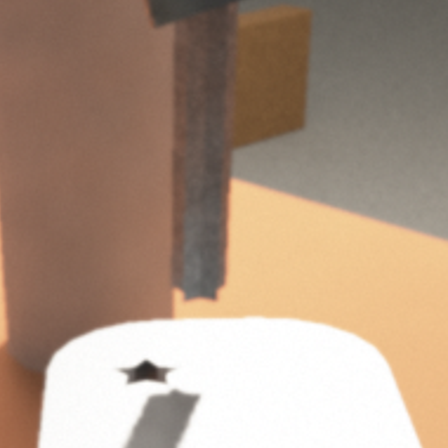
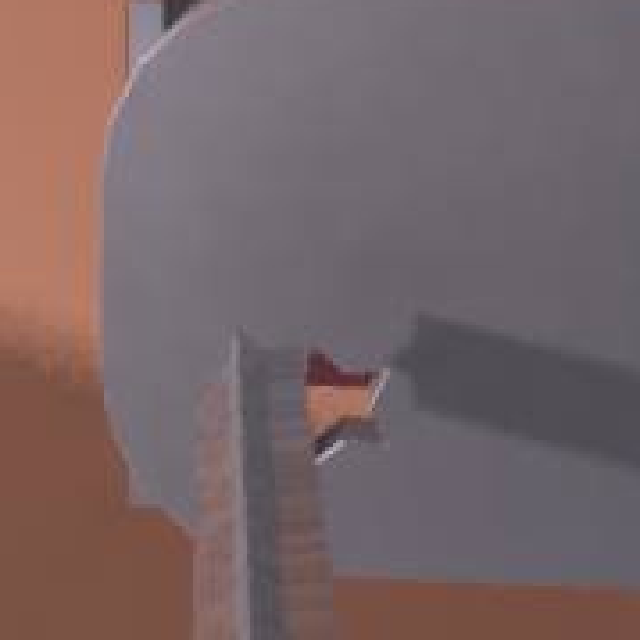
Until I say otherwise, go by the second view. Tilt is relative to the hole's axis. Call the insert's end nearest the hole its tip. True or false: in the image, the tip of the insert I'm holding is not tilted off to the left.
False
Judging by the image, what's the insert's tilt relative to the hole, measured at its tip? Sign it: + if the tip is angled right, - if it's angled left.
-8°
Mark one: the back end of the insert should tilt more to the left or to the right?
left
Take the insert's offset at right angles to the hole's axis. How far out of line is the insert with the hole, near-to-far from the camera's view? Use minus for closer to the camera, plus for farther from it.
-8 mm
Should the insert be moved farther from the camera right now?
Yes
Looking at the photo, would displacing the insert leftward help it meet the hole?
No
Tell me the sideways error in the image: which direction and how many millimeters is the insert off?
Left, 7 mm
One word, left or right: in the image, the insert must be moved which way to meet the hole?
right
